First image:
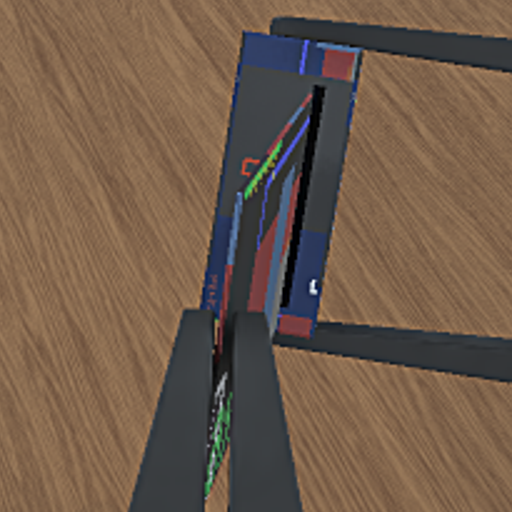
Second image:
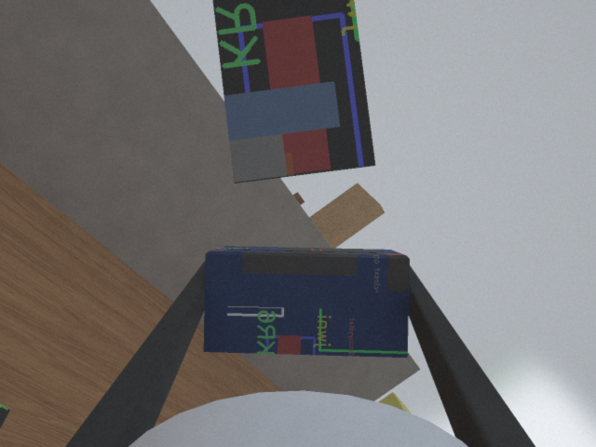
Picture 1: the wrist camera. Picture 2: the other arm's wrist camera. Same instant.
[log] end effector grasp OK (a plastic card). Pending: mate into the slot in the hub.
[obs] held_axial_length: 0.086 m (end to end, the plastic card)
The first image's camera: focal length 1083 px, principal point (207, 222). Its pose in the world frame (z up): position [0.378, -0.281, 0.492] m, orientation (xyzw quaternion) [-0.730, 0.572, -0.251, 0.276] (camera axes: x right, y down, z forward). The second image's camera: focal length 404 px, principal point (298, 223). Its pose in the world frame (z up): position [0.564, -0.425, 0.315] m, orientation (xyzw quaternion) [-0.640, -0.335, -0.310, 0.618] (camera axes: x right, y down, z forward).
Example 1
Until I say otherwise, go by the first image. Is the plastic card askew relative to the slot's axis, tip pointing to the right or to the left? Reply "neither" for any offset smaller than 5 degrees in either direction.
neither
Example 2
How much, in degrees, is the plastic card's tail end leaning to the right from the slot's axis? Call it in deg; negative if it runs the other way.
-4
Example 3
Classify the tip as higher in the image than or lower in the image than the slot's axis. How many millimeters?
Higher, 0.2 mm
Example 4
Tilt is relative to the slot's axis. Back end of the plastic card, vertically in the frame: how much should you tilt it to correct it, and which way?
8°, up
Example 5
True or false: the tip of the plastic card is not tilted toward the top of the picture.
False
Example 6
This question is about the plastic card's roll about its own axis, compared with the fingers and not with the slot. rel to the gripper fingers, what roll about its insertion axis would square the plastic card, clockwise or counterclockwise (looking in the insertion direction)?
counterclockwise
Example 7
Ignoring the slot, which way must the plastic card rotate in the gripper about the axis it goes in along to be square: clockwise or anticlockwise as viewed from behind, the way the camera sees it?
anticlockwise
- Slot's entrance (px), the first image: (300, 198)
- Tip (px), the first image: (292, 213)
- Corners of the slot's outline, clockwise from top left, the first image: (313, 84), (325, 86), (288, 308), (276, 306)
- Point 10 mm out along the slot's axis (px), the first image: (298, 203)
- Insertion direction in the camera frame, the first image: [0.14, -0.14, 0.98]
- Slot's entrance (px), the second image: (302, 251)
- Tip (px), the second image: (304, 174)
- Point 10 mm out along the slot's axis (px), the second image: (303, 224)
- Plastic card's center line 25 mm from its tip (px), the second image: (296, 109)
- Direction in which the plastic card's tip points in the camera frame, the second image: [0.12, 0.99, -0.03]
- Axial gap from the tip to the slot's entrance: 29.1 mm
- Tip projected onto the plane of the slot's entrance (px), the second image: (303, 251)
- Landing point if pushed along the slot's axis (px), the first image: (300, 197)
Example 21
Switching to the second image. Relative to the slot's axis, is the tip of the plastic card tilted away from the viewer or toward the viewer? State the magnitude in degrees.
Toward, 3 degrees
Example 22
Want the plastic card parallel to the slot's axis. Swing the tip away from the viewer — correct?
Yes
